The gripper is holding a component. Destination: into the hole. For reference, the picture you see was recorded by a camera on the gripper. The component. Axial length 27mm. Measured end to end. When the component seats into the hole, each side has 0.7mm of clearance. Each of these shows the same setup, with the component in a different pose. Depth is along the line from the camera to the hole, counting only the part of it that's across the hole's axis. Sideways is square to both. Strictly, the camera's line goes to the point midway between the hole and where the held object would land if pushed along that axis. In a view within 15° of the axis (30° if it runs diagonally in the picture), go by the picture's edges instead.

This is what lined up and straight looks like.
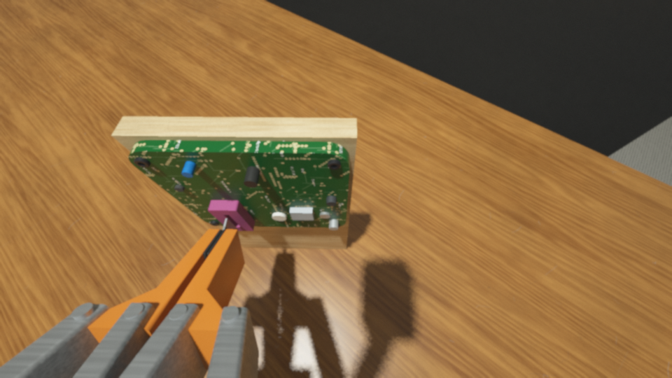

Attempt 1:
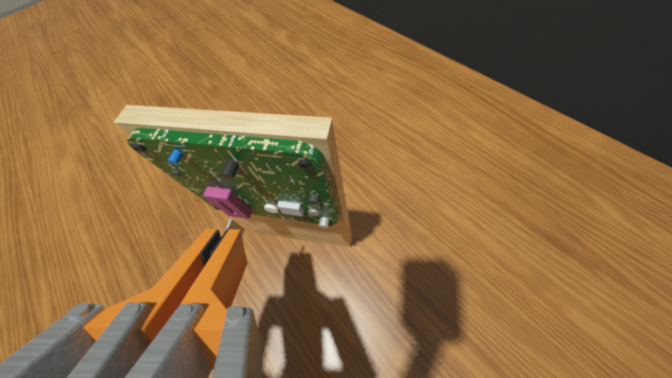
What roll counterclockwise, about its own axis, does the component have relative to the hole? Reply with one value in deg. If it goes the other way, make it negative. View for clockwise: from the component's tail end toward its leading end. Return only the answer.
0

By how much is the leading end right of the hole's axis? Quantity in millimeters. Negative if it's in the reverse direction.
+7.1

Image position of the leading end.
(238, 224)

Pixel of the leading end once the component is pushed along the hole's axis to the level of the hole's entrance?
(243, 208)

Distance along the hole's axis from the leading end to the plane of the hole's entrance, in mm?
8.0 mm

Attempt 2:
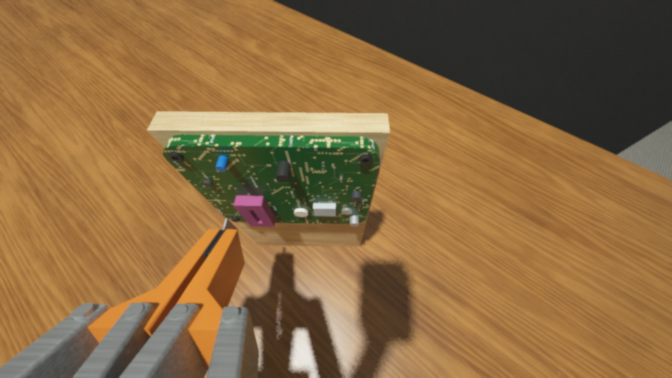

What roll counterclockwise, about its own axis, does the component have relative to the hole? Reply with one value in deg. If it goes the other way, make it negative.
0

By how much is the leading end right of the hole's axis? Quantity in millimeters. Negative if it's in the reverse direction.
-10.0

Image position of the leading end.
(232, 223)

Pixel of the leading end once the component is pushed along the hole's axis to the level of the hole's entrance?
(233, 216)

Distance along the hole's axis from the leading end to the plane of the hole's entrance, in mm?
3.7 mm

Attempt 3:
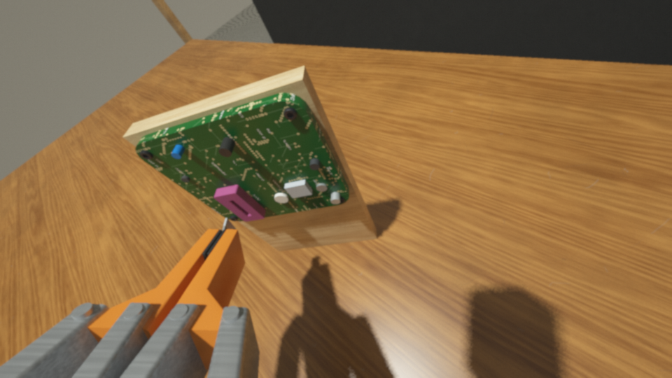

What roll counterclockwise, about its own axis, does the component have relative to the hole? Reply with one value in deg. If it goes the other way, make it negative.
-18

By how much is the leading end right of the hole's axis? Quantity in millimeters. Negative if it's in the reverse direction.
-2.0

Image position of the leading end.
(231, 224)

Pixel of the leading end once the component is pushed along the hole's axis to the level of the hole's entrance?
(237, 205)

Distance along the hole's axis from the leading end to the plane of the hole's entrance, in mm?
10.6 mm
